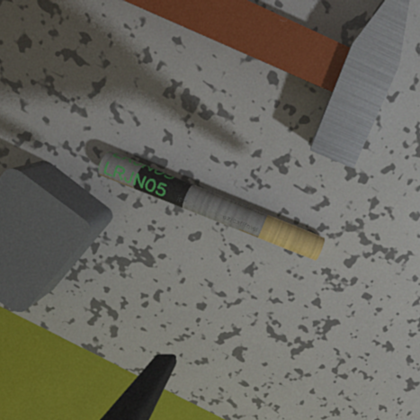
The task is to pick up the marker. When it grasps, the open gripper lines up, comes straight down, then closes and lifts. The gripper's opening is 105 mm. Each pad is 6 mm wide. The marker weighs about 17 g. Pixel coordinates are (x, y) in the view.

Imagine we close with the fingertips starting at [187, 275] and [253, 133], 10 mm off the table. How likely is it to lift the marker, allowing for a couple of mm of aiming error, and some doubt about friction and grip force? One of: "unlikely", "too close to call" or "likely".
too close to call
